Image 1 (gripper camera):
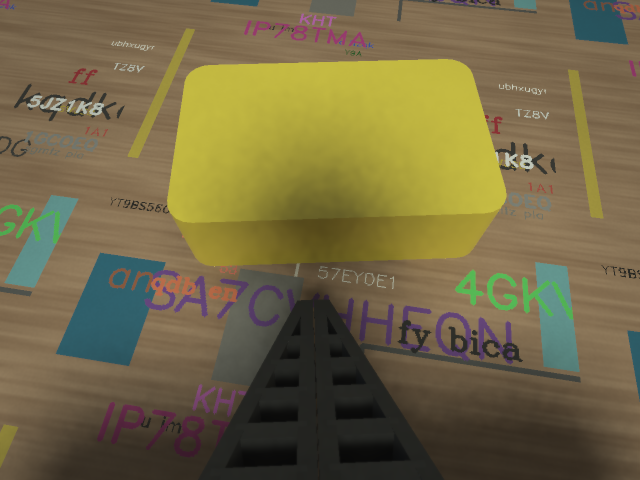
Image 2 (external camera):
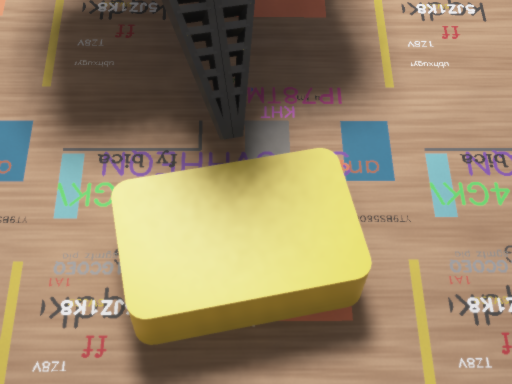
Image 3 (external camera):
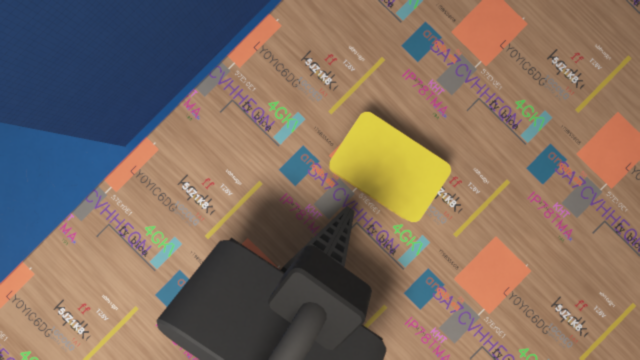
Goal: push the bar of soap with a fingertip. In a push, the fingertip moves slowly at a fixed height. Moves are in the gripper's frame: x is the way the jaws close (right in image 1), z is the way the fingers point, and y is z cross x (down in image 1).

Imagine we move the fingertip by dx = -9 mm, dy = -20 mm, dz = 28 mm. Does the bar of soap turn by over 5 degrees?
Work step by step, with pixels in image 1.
The push goes from [314, 326] to [279, 212].
In image 1, it goes mostly up.
The center of mass is at [332, 160]. Projected to the push's height, it's at [331, 167].
The push's line passes left of the center of mass.
Pushing up, left of the center of mass, turns it clockwise.
Answer: Yes.

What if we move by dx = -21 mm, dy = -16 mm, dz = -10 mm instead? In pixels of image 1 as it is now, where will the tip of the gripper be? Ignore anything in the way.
[216, 297]
